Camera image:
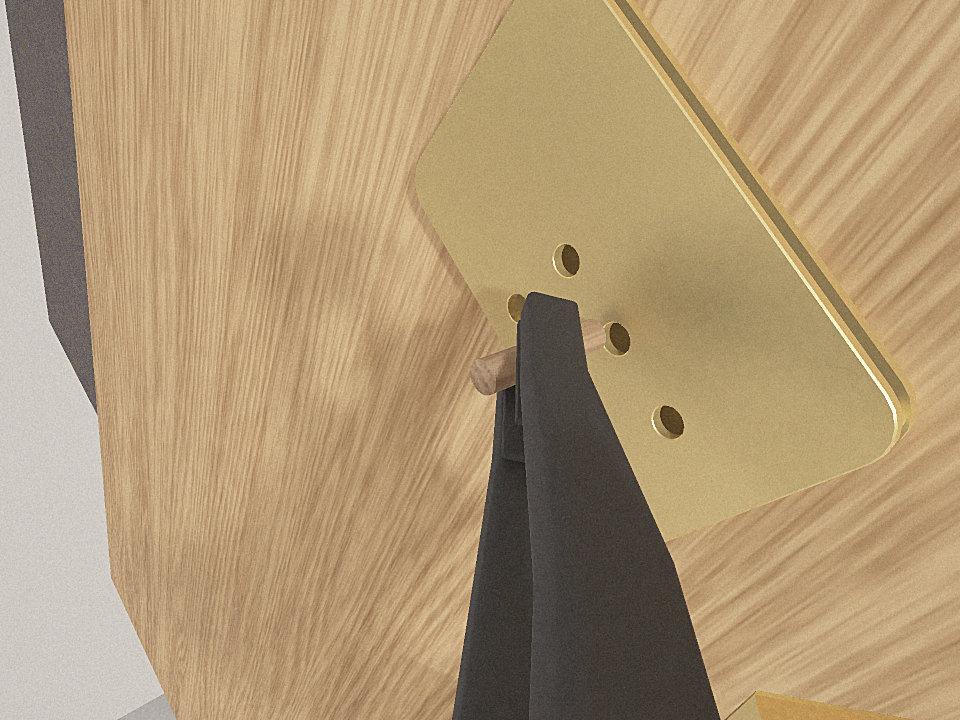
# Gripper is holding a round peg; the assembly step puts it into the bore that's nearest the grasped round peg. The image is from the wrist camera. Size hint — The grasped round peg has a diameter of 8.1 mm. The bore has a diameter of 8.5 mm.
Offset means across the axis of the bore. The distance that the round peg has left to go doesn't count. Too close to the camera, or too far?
Too far.

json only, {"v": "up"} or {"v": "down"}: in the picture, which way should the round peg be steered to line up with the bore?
{"v": "down"}

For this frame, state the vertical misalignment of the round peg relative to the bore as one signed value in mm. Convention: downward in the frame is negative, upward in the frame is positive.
+3.1 mm
